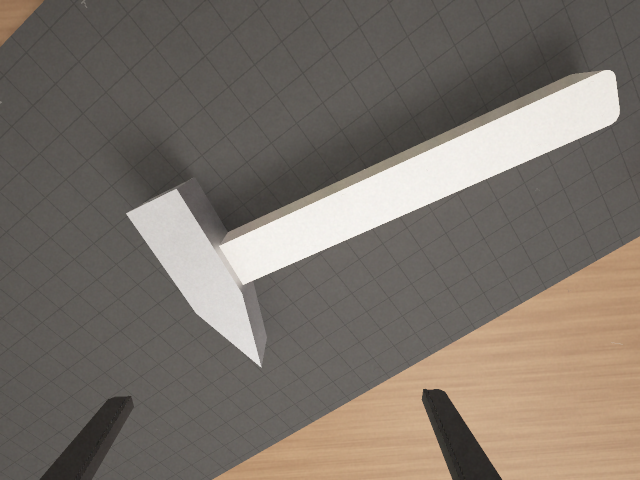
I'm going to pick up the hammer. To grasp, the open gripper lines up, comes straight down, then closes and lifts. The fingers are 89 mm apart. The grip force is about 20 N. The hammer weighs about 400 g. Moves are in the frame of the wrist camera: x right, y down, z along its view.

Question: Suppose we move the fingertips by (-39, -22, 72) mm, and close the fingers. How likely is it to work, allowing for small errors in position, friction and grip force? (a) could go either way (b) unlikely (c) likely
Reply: a

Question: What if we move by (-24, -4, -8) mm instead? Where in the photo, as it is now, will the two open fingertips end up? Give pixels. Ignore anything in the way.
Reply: (33, 400) and (348, 392)

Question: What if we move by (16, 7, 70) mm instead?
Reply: (239, 351) and (413, 347)
